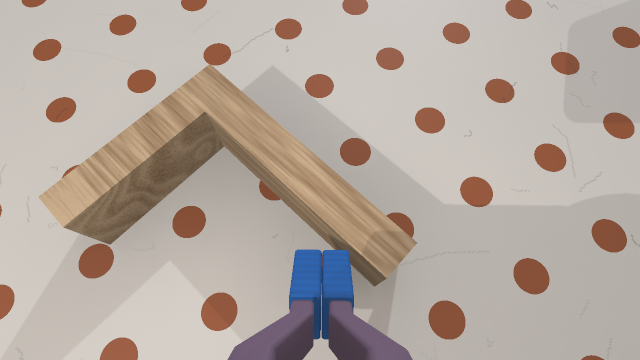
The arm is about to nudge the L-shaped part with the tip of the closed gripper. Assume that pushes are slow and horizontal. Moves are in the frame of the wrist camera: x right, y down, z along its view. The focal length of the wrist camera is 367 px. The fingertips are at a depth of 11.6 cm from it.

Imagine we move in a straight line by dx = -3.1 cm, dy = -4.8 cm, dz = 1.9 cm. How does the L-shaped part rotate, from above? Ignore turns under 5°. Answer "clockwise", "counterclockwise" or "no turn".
counterclockwise

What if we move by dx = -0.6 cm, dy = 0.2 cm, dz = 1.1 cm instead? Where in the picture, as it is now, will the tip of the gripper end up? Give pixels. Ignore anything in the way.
(302, 267)

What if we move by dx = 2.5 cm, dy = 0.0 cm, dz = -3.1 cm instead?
(429, 302)

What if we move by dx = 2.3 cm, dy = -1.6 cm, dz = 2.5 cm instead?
(382, 211)

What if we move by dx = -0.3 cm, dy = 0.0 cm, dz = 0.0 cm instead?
(311, 269)

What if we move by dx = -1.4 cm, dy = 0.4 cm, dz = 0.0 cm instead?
(277, 281)
